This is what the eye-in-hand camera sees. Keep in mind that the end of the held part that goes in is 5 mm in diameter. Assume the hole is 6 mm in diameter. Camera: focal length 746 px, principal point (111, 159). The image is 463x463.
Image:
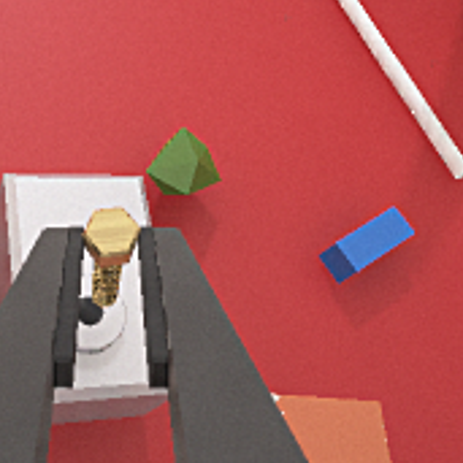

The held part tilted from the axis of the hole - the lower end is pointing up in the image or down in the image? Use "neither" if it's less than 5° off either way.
neither
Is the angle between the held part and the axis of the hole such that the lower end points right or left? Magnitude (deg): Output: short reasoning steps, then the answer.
Lower end at (104, 295)
30 mm back along its center line: (111, 236)
If it were straight, that would be at (158, 230)
The difference has a component of 45.6 px left
At about 6.21 px/mm, that's 45.6 / 6.21 = 7.3 mm
Its tail end leans asin(7.3 / 30) = 14° that way, so its lower end points right
Answer: Right, 14°
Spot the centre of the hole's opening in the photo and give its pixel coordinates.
(89, 310)
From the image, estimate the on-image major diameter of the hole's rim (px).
30 px
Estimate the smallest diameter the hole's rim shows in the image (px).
28 px
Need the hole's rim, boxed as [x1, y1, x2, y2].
[74, 296, 103, 325]
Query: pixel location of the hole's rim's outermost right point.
(103, 312)
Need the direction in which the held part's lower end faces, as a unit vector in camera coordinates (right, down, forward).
[-0.04, 0.46, 0.89]
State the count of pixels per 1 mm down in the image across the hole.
4.9
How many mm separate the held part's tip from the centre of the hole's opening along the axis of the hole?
9.5 mm
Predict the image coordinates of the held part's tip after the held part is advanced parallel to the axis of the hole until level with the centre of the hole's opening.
(91, 311)
